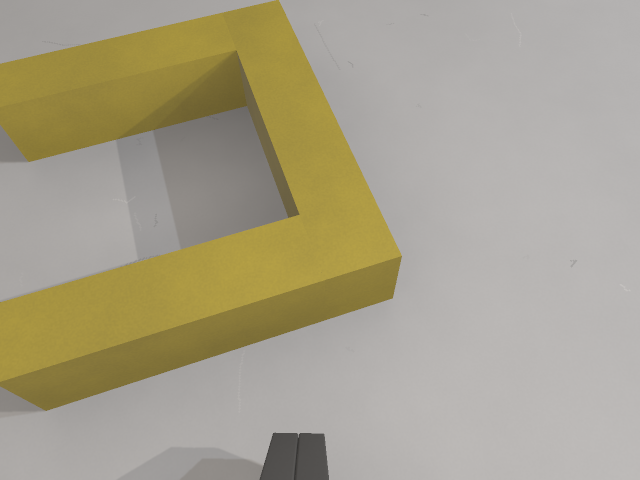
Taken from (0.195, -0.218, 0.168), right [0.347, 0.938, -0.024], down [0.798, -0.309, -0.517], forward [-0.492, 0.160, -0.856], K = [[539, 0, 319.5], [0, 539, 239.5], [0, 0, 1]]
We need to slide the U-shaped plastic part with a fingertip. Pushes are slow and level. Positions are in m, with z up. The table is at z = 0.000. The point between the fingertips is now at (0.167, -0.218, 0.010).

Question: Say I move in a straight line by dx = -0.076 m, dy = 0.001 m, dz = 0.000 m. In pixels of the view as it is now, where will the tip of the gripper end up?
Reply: (229, 235)

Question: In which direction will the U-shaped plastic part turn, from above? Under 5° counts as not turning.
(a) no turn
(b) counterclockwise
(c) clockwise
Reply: a
